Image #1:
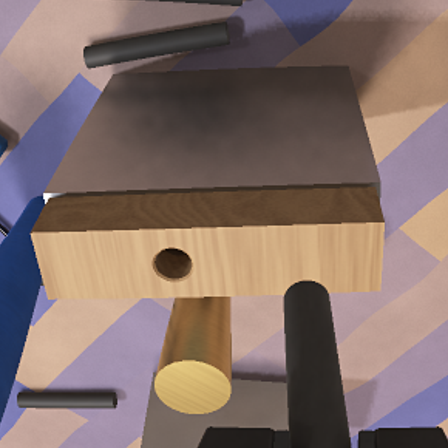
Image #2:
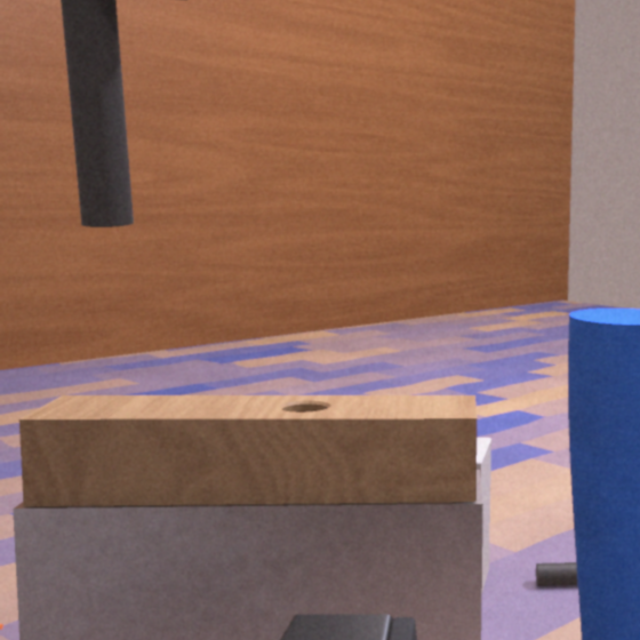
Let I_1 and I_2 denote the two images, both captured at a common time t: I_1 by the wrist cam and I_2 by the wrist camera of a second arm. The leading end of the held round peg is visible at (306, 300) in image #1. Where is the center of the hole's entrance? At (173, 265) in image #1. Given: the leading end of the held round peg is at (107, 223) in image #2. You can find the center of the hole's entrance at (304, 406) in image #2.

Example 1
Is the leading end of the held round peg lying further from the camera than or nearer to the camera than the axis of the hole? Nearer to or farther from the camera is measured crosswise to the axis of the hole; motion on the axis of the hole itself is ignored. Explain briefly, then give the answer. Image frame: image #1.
Image #1: leading end at (306, 300), hole at (173, 265)
Image #2: leading end at (107, 223), hole at (304, 406)
Let g be the gap along the axis, d the offset away from image #1's camera, and s the offset to the right in image #1
s ≈ 30.3 mm
In image #1 it looks 1.6 mm out along the axis: 0.59 g + 0.8 d - 0.11 s = 1.6
In image #2 it looks 35.6 mm out along the axis: 0.97 g + 0.22 d + 0.07 s = 35.6
Solving: g = 39.8 mm, d = -23.2 mm
So: Nearer

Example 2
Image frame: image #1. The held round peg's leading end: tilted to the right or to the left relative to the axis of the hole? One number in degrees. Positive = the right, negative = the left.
0

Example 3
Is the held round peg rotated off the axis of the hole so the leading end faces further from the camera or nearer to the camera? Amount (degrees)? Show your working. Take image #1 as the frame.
Leading end at (306, 300)
30 mm back along its center line: (315, 400)
If it were straight, that would be at (314, 414)
The difference has a component of 14.1 px nearer to the camera
At about 4.24 px/mm, that's 14.1 / 4.24 = 3.3 mm
Its rear end leans asin(3.3 / 30) = 6° that way, so its leading end points further from the camera
So: Further, 6 degrees

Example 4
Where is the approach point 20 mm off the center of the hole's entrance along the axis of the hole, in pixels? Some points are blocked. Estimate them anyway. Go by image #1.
(163, 314)

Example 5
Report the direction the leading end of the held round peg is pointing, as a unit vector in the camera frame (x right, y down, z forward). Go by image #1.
[-0.07, -0.43, 0.90]

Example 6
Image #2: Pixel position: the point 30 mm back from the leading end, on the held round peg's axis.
(93, 59)

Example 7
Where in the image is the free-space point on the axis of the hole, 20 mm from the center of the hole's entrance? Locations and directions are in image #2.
(303, 315)

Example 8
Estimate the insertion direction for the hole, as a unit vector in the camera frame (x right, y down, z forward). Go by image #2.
[-0.02, 0.99, 0.13]

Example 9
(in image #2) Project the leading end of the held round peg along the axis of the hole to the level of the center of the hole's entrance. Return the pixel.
(115, 428)

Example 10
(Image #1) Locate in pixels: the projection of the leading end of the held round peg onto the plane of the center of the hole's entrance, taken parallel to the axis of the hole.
(299, 197)

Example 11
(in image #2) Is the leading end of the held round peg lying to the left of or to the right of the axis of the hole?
Left

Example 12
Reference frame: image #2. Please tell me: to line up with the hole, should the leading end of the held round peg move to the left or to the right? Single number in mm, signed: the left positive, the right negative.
-36.8

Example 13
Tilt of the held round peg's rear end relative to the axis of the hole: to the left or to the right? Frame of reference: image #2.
Left
